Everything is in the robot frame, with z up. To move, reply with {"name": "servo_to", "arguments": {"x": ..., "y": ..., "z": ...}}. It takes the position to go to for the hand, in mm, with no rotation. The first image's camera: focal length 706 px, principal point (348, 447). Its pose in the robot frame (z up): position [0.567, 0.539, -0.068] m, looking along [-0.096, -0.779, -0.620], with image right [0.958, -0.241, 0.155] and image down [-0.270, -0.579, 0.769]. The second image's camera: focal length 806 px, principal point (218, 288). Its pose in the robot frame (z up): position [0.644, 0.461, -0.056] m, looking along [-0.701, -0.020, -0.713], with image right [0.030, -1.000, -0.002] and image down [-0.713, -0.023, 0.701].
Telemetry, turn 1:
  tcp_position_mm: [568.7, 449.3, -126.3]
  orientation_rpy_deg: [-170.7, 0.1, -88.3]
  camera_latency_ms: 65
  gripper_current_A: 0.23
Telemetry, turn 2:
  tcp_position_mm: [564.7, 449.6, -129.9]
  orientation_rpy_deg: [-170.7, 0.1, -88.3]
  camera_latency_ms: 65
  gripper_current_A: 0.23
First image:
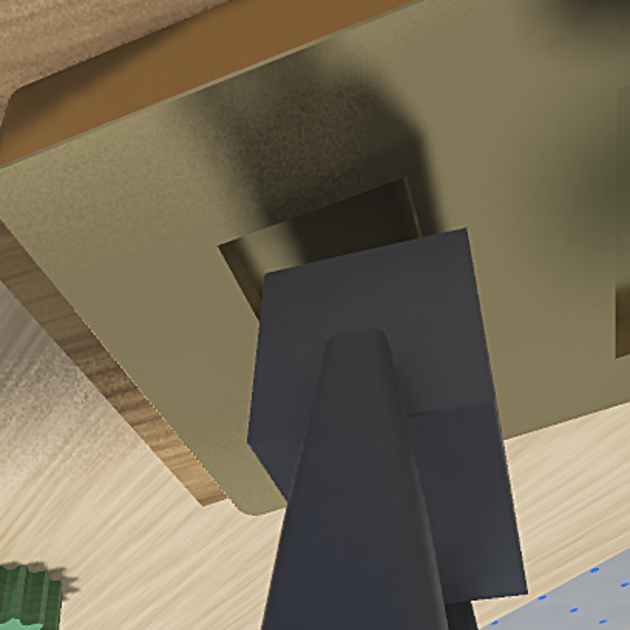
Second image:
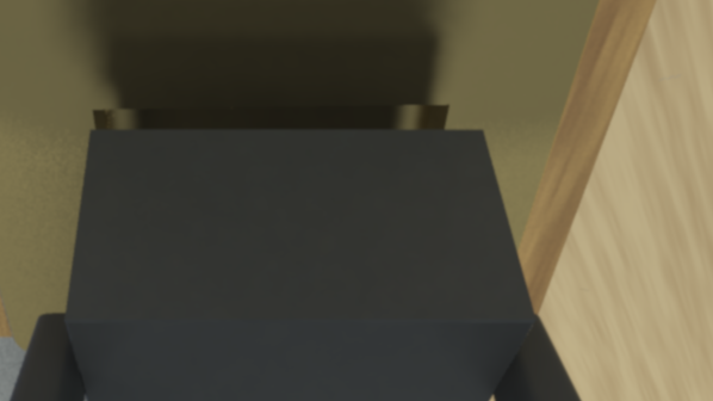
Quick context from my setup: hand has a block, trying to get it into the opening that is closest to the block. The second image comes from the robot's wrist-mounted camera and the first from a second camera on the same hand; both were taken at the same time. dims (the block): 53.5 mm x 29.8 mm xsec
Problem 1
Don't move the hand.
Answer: {"name": "servo_to", "arguments": {"x": 564.7, "y": 449.6, "z": -129.9}}
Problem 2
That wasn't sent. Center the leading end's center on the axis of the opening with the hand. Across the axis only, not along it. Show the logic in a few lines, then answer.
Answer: Now at [564.7, 449.6, -129.9]
Move by [-5.6, 0.9, 0.0]
x: 564.7 - 5.6 = 559.1
y: 449.6 + 0.9 = 450.5
z: -129.9 + 0.0 = -129.9
Answer: {"name": "servo_to", "arguments": {"x": 559.1, "y": 450.5, "z": -129.9}}
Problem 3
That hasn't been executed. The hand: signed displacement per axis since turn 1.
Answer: [-4.0, 0.3, -3.6]
